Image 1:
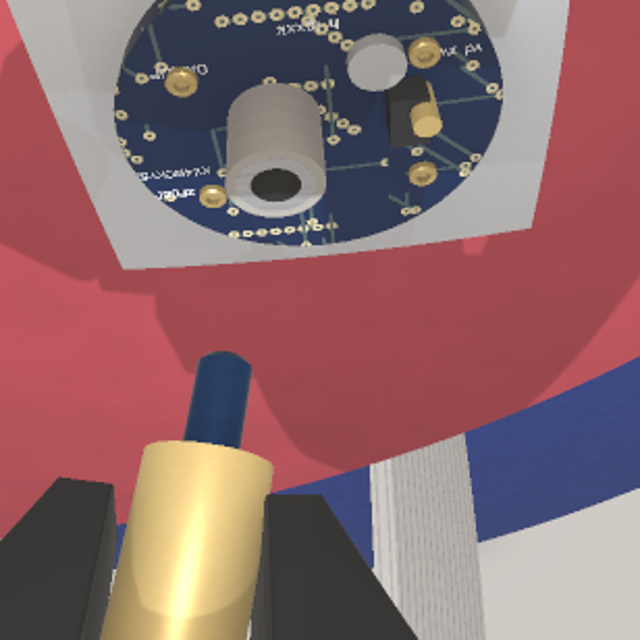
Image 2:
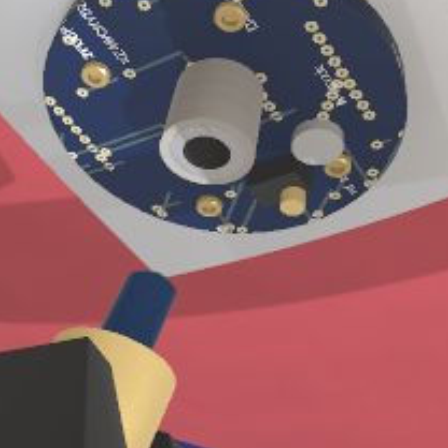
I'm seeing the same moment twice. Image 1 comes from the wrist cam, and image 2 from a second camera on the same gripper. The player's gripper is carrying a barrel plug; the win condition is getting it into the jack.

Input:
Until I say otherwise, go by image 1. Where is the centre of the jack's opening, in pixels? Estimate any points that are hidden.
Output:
(275, 185)
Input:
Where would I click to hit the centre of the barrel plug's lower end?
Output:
(226, 358)
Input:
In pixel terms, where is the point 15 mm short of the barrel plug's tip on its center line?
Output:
(201, 500)
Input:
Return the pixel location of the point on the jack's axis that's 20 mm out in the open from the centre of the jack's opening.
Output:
(277, 327)
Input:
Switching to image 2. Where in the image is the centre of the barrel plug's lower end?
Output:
(153, 282)
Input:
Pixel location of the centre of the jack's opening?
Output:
(206, 153)
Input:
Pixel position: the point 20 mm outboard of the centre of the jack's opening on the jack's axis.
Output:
(176, 278)
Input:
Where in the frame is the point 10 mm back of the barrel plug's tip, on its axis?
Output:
(117, 358)
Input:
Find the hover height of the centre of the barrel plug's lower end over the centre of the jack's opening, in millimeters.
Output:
24.2
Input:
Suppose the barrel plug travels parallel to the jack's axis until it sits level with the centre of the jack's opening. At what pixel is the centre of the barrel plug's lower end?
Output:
(195, 124)
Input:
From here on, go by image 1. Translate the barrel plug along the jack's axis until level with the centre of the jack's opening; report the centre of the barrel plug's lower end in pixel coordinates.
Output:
(233, 181)
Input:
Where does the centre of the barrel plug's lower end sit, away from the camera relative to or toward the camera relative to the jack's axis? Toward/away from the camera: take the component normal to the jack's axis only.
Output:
toward
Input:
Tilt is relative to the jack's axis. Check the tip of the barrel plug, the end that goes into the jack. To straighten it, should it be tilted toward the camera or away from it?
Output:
Away from it
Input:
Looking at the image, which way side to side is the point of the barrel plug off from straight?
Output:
Right
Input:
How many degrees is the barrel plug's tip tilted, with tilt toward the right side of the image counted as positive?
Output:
6°
